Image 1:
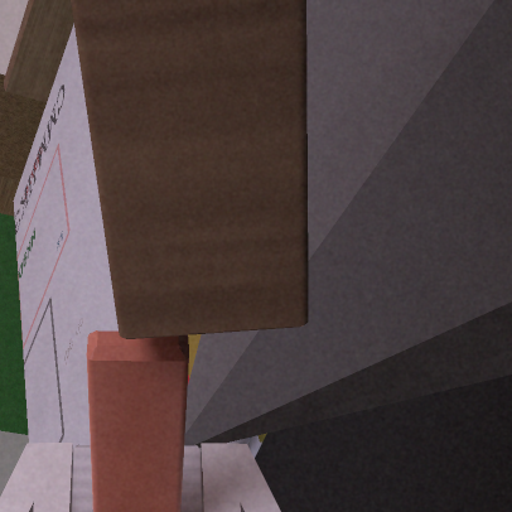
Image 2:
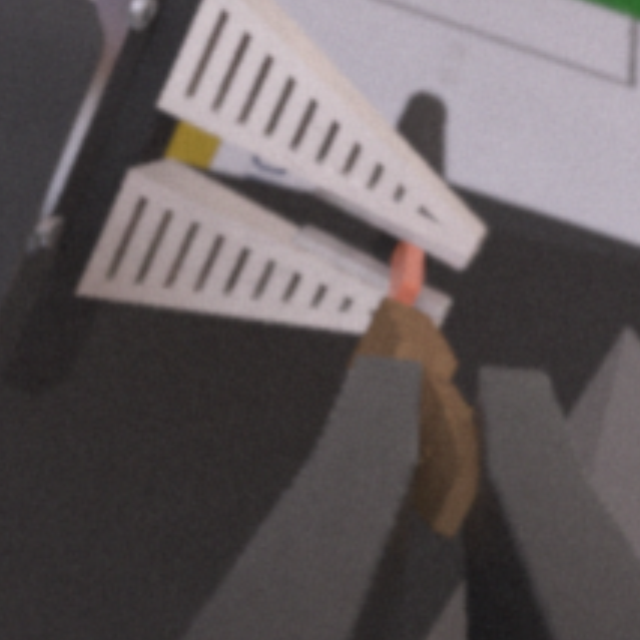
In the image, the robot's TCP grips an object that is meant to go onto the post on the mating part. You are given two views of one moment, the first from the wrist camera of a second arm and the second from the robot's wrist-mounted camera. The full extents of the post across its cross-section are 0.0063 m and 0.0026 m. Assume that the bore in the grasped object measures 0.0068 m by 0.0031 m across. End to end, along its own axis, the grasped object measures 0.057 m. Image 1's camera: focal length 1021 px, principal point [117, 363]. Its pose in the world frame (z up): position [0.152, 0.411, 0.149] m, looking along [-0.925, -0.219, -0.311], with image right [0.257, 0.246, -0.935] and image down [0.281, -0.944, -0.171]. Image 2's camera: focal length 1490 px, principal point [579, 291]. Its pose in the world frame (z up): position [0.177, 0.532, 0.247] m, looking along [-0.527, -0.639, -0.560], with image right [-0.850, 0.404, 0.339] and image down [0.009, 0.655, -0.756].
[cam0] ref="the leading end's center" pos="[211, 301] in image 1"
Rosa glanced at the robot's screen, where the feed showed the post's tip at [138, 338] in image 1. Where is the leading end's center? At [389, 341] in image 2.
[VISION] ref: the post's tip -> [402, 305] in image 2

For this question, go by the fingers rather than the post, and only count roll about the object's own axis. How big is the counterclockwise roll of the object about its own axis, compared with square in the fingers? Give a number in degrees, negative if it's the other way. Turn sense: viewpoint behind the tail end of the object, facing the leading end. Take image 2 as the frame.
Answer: -20
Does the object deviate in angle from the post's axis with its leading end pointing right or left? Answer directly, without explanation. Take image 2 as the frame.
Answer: Left
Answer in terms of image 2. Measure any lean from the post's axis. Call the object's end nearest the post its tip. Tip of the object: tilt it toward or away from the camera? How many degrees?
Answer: Toward, 4°
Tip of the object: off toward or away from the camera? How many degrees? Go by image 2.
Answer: Away, 4°
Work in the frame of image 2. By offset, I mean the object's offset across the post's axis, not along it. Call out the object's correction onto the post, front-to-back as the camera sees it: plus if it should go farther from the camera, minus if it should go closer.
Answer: -4 mm
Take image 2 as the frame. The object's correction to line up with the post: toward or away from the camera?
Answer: Toward
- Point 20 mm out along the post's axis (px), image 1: [139, 29]
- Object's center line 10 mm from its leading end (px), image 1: [199, 147]
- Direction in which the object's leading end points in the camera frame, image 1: [0.12, 0.79, 0.60]
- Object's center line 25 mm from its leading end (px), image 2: [414, 399]
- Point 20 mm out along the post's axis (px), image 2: [397, 354]
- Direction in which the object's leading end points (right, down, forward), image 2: [-0.23, -0.23, 0.94]
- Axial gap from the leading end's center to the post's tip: 3 mm
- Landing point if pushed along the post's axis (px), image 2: [390, 334]
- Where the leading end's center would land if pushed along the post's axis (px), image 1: [208, 335]
